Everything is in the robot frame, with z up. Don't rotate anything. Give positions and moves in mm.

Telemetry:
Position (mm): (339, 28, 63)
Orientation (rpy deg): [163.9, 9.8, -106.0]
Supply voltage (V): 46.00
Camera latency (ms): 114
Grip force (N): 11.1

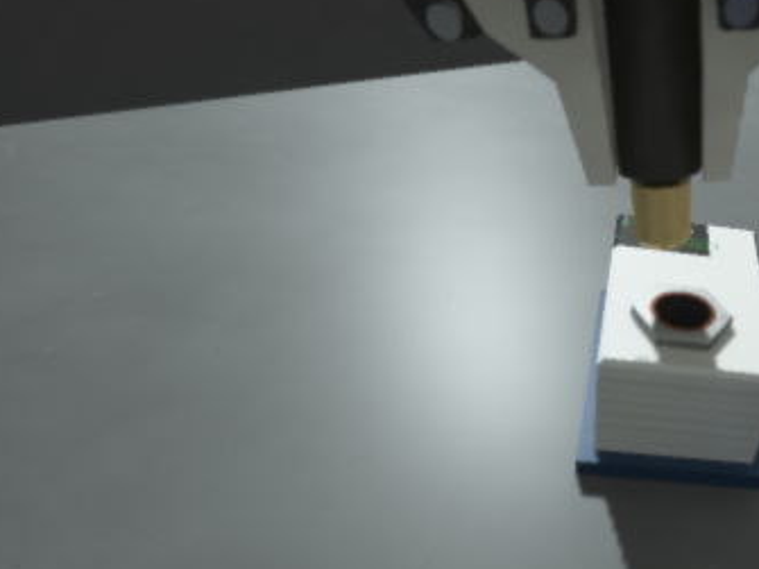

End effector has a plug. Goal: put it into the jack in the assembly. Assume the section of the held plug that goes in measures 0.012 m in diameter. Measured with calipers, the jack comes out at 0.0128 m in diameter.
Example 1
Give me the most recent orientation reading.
[163.9, 9.8, -106.0]
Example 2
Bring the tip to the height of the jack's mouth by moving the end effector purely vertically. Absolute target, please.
(339, 28, 52)
